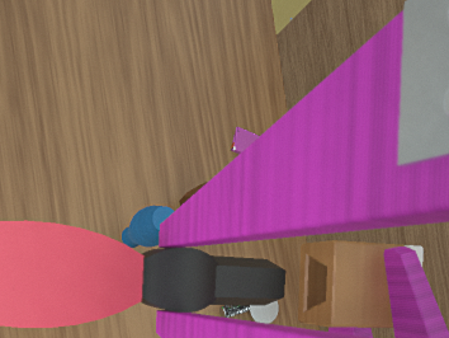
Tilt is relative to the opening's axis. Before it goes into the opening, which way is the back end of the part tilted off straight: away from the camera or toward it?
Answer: The back end is tilted 7° toward the camera.

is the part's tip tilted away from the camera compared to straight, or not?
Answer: yes

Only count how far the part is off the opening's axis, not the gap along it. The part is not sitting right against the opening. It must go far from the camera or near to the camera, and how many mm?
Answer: Near to the camera, by 6 mm.
